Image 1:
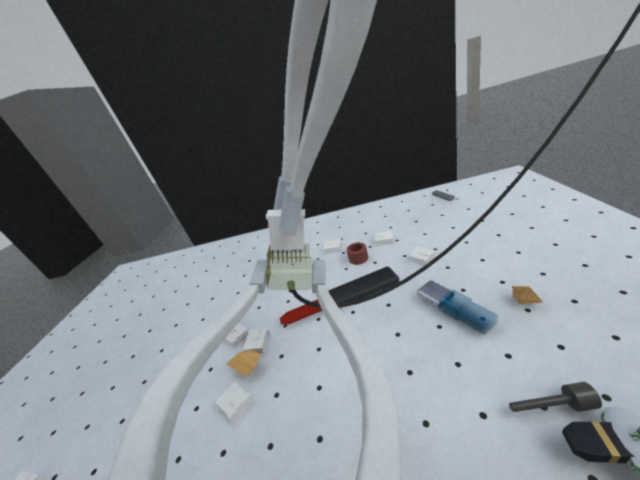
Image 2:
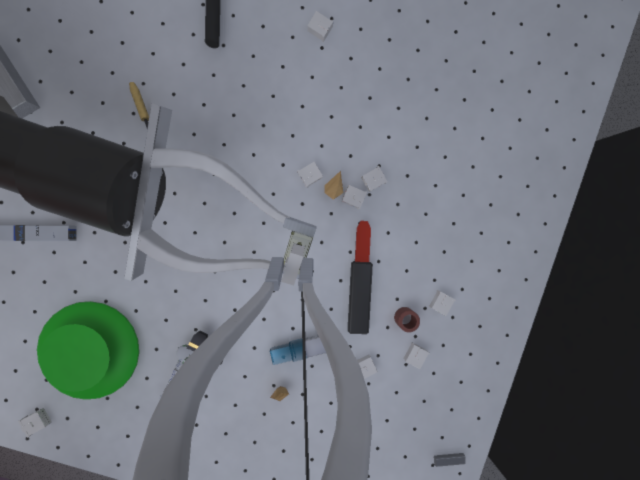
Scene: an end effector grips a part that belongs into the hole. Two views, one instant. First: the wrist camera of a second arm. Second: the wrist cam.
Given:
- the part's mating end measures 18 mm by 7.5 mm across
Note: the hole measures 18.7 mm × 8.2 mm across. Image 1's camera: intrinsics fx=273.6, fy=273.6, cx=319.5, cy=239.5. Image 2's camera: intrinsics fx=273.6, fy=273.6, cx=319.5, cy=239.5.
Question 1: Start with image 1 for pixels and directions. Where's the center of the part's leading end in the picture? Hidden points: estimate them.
(288, 246)
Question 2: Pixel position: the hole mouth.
(288, 248)
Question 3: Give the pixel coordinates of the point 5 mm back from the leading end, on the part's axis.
(287, 238)
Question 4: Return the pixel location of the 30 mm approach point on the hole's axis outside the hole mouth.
(285, 198)
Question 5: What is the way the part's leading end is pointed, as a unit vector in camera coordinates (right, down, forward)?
[0.00, 0.88, 0.48]
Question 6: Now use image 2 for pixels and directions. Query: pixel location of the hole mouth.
(295, 257)
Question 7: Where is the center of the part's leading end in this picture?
(295, 257)
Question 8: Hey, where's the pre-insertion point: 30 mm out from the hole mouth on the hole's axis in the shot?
(290, 275)
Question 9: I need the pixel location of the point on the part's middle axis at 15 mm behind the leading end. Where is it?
(293, 265)
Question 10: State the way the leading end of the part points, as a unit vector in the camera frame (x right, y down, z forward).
[0.01, -0.28, 0.96]
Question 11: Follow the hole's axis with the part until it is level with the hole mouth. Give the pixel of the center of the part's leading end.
(295, 256)
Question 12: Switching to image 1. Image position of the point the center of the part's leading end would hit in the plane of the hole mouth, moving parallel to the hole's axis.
(288, 248)
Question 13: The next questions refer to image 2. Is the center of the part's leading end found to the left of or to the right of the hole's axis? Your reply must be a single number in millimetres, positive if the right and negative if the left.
0
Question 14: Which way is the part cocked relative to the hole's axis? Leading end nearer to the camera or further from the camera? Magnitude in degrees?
0°
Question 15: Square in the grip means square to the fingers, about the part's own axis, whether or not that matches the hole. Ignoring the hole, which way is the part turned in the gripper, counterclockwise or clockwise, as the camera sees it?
It's turned clockwise in the gripper.
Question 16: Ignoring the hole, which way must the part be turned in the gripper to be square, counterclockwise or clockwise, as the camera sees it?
It must be turned counterclockwise in the gripper.
